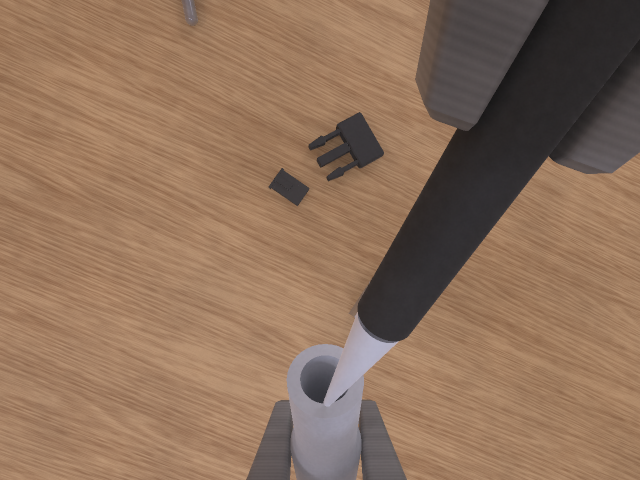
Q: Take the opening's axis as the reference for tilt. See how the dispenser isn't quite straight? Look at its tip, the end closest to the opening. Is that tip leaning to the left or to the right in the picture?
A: Left

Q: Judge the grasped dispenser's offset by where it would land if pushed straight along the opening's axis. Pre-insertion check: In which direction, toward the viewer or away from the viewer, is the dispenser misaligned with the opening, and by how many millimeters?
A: Toward the viewer, 5.0 mm

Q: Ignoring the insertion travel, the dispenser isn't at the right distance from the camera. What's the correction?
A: Move it farther from the camera.

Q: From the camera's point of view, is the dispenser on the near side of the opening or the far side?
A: The near side.

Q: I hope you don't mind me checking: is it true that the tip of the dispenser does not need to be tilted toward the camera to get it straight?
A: Yes

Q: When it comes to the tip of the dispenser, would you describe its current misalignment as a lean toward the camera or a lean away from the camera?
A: Toward

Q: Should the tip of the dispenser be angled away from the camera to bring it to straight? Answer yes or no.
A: yes
